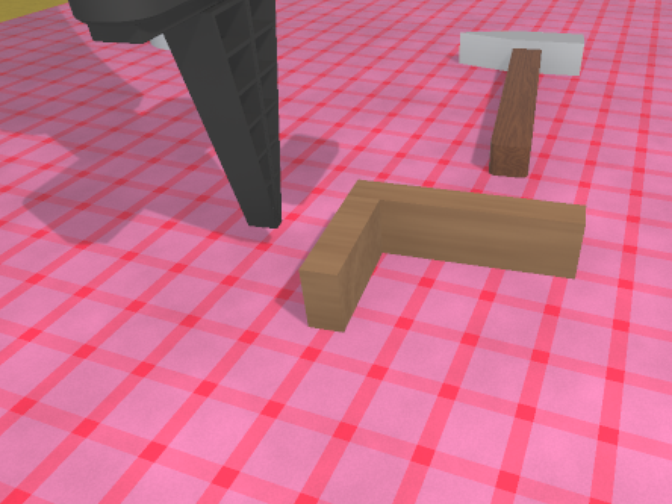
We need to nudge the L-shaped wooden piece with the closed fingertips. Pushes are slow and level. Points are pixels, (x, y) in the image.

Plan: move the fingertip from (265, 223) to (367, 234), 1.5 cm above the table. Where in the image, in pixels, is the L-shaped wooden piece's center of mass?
(424, 238)

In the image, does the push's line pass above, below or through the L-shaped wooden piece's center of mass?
Through it

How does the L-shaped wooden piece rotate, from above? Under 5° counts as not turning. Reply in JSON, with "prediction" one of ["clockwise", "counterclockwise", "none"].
{"prediction": "none"}
